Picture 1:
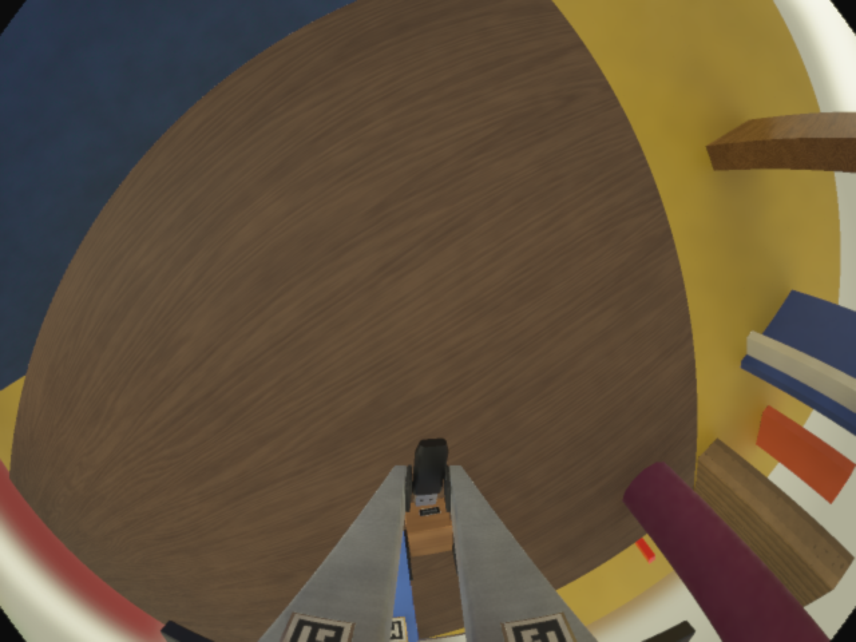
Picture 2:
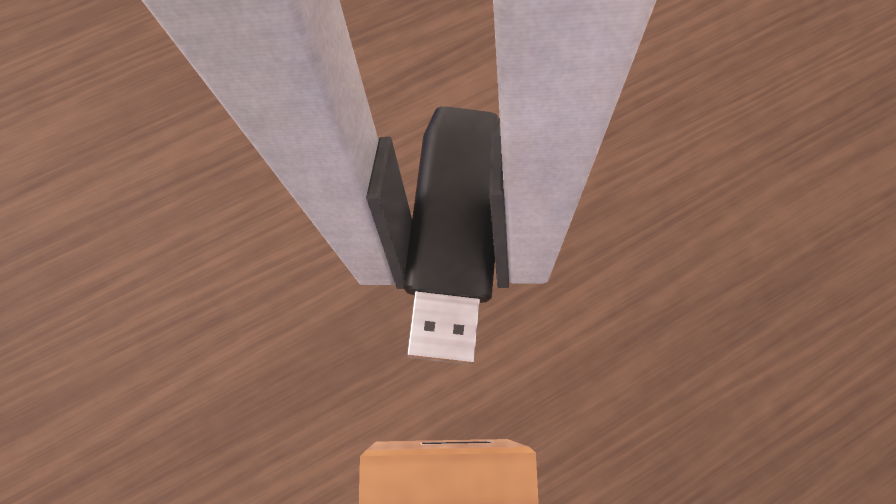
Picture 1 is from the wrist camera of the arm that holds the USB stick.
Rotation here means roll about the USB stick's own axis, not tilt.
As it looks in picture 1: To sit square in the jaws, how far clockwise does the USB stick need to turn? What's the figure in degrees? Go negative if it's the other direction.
11
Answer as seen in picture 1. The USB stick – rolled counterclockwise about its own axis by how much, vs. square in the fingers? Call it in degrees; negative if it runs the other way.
11
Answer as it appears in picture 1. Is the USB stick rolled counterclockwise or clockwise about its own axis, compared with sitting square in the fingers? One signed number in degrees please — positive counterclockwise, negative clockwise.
11
